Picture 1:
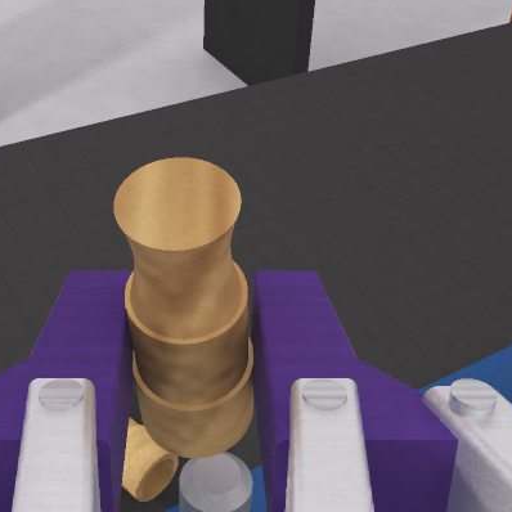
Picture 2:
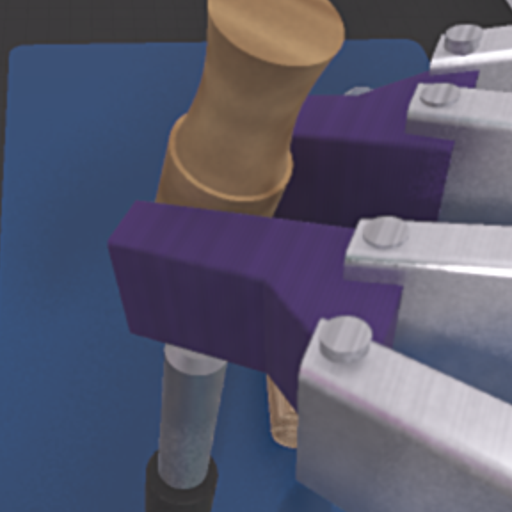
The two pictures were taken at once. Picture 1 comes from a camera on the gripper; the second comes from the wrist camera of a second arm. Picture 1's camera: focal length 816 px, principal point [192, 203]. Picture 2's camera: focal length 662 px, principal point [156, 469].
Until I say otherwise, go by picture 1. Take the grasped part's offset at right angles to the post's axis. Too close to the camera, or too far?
Too far.
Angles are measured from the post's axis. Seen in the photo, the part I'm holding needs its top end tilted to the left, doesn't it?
No
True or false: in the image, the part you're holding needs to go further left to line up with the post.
False
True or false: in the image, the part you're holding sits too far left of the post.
True
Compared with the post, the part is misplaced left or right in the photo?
Left
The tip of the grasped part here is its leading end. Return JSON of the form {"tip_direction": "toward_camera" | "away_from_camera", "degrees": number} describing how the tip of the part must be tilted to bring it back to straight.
{"tip_direction": "toward_camera", "degrees": 11}
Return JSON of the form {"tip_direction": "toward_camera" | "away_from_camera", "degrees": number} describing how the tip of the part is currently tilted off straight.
{"tip_direction": "away_from_camera", "degrees": 11}
